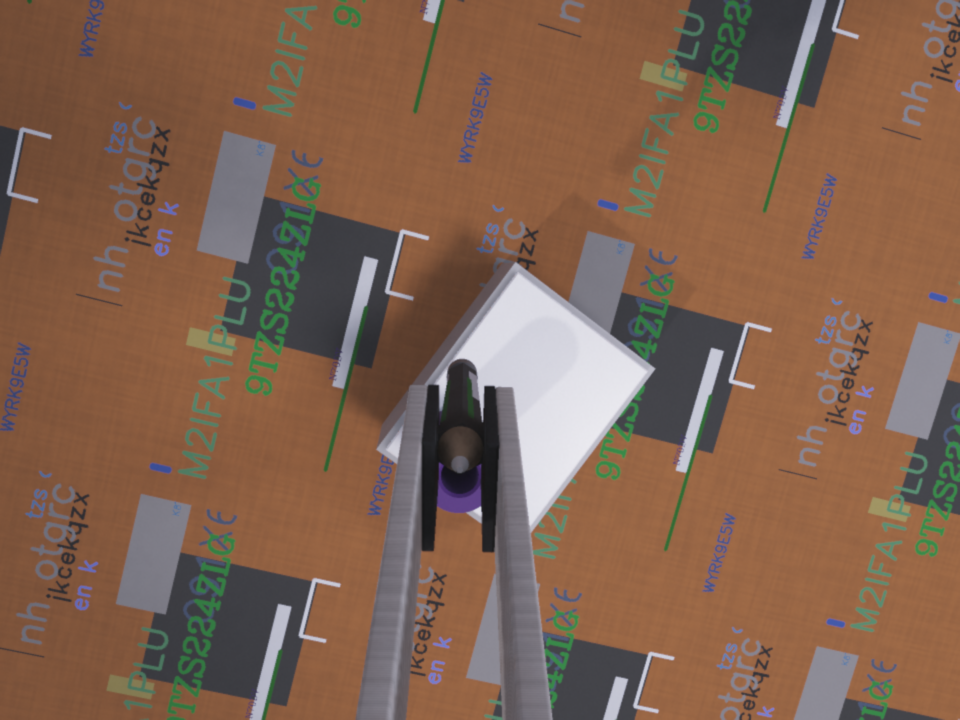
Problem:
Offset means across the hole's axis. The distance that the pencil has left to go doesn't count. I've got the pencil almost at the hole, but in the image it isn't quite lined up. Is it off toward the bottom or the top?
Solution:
top

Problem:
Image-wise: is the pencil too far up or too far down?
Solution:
Too far up

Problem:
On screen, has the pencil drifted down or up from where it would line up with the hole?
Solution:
Up

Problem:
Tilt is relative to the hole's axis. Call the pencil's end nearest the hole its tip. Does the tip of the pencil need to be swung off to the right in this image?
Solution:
No.

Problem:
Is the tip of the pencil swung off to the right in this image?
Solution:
Yes.
